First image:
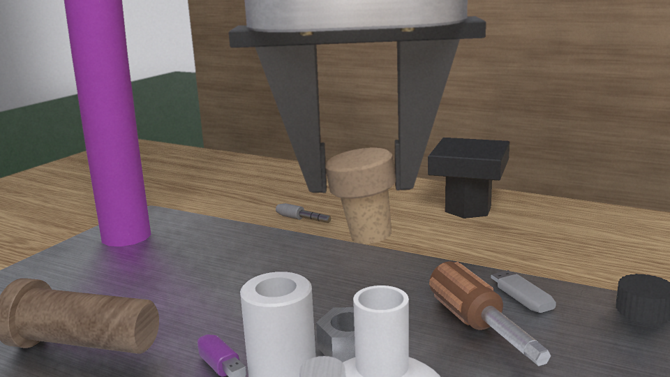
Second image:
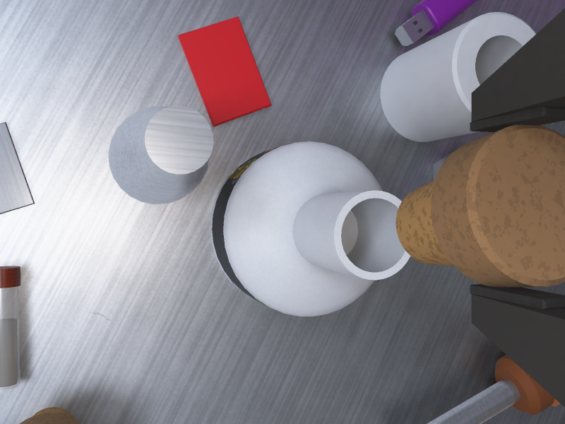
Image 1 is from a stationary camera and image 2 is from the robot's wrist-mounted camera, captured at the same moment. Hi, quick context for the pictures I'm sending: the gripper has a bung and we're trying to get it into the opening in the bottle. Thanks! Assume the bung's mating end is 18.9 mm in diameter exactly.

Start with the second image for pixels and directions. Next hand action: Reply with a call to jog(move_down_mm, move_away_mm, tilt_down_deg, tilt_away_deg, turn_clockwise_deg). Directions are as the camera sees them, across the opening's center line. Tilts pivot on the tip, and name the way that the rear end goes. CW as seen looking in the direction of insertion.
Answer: jog(3.2, 2.1, 8, 0, 0)
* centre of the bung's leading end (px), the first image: (371, 235)
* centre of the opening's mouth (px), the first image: (380, 298)
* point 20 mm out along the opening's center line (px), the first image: (380, 255)
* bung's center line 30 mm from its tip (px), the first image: (359, 165)
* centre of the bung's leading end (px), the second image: (430, 225)
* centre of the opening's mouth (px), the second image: (375, 235)
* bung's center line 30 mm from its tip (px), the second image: (528, 205)
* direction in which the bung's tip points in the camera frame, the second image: [-0.30, 0.14, 0.94]
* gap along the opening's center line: 30 mm
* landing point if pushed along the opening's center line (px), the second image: (369, 222)
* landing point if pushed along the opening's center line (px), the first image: (373, 300)
